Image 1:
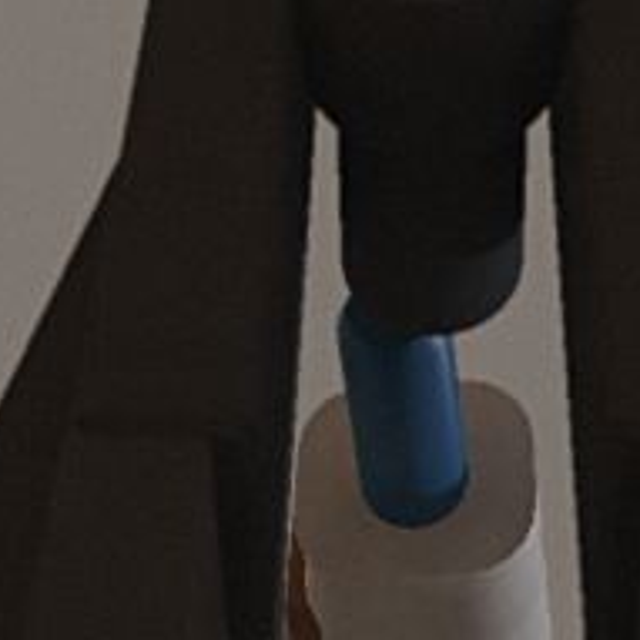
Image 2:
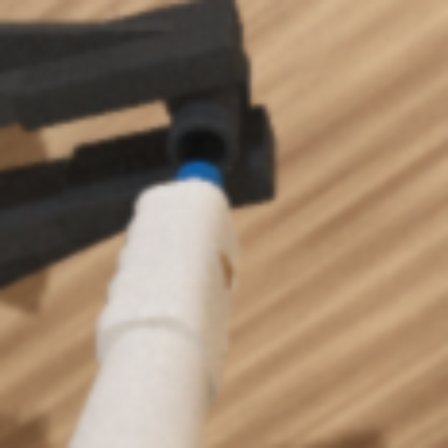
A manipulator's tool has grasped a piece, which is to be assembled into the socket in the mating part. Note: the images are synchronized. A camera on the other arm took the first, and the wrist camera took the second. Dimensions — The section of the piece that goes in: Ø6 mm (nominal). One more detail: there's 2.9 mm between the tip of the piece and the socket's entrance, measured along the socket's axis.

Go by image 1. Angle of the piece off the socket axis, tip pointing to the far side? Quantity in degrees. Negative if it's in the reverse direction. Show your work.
Tip at (390, 307)
20 mm back along its center line: (425, 552)
If it were straight, that would be at (394, 540)
The difference has a component of 13.4 px to the near side
At about 18.0 px/mm, that's 13.4 / 18.0 = 0.7 mm
Its rear end leans asin(0.7 / 20) = 2° that way, so its tip points to the far side
=> 2
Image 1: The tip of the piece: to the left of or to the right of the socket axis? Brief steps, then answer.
Tip at (390, 307), socket at (432, 259)
Gap along the axis ≈ 2.9 mm
Pushed straight in, it lands at (390, 269)
Its miss has a component of 41.9 px left
Scale that way ≈ 19.83 px/mm
Offset = 41.9 / 19.83 = 2.1 mm
=> Left
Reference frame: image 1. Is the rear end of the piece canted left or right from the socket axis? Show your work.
Tip at (390, 307)
20 mm back along its center line: (425, 552)
If it were straight, that would be at (394, 540)
The difference has a component of 30.6 px right
At about 17.85 px/mm, that's 30.6 / 17.85 = 1.7 mm
Its rear end leans asin(1.7 / 20) = 5° that way, so its tip points left
=> Right
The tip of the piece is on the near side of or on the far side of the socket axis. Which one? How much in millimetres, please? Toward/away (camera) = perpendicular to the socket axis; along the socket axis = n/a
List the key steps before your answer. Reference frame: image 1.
Image 1: tip at (390, 307), socket at (432, 259)
Image 2: tip at (200, 178), socket at (201, 152)
Let g be the gap along the axis, d the offset away from image 1's camera, and s the offset to the right in image 1
s ≈ -2.1 mm
In image 1 it looks 2.2 mm out along the axis: 0.61 g - 0.79 d - 0.01 s = 2.2
In image 2 it looks 0.2 mm across the axis (right is positive): 0.94 d - 0.33 s = 0.2
Solving: g = 2.9 mm, d = -0.5 mm
=> Near side, 0.5 mm
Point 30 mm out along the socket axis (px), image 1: (432, 602)
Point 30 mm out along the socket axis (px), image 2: (187, 300)
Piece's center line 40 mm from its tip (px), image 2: (154, 379)
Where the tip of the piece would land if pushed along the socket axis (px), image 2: (201, 166)
